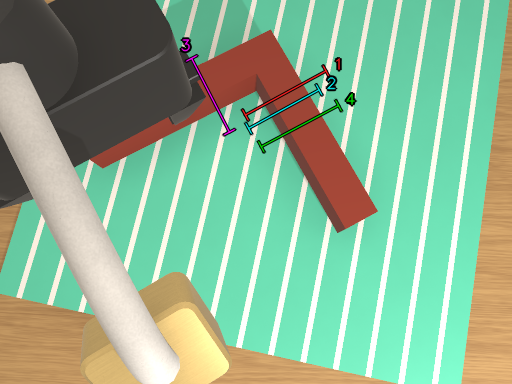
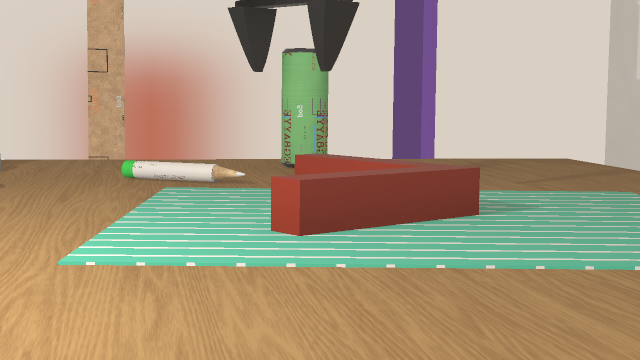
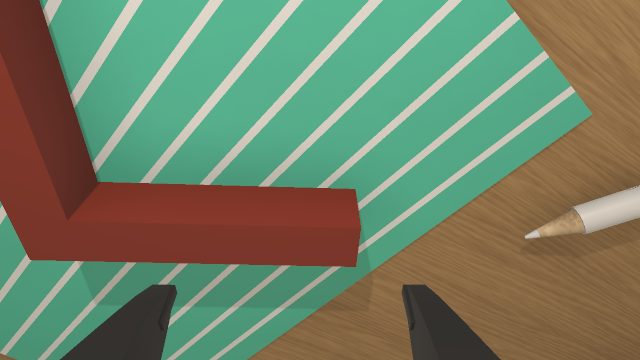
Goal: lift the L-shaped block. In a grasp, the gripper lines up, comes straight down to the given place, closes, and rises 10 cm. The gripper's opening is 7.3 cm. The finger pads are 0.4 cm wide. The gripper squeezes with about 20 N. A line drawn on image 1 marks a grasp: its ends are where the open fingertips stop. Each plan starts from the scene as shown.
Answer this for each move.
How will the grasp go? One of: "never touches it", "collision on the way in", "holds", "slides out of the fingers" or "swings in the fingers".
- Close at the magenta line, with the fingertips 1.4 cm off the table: holds
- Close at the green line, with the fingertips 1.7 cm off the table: holds
